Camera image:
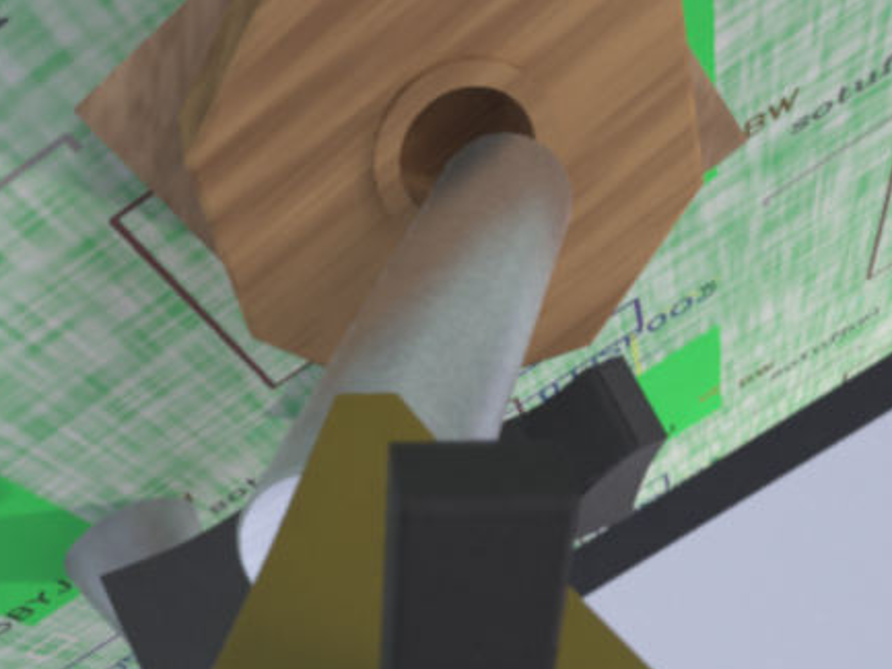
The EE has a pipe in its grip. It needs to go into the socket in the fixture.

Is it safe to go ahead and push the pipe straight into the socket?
Not yet. Tilt the pipe's back end 23 deg to the right, pivoting on its leading end. Move the pipe 5 mm to the left and 6 mm toward the top of the picture. Then guide it straight in.
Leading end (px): (504, 200)
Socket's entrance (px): (467, 156)
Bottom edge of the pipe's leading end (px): (497, 262)
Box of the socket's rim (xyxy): [399, 86, 535, 222]
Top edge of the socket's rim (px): (474, 86)
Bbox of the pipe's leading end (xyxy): [437, 133, 572, 263]
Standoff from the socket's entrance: 7 mm
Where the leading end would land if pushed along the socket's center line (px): (494, 186)
